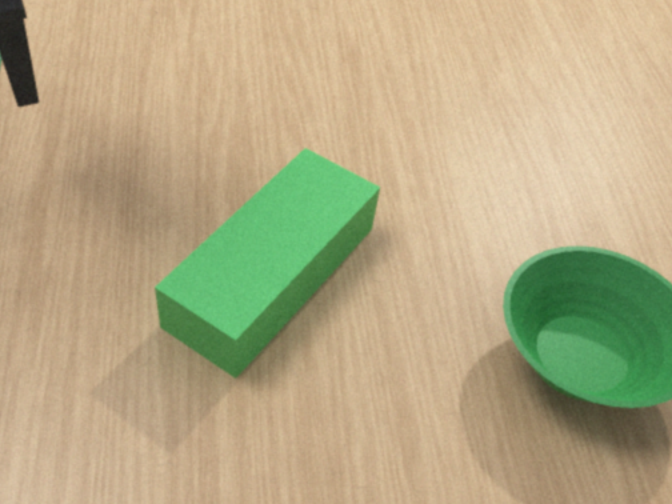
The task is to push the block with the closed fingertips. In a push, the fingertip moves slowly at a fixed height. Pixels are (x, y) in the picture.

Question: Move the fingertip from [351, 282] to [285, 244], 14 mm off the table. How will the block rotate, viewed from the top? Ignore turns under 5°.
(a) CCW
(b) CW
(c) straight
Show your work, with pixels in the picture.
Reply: In the picture, it goes mostly left.
The center of mass is at [272, 255]. Projected to the push's height, it's at [272, 261].
The push's line passes above the center of mass.
Pushing left, above the center of mass, turns it counterclockwise.
Answer: a
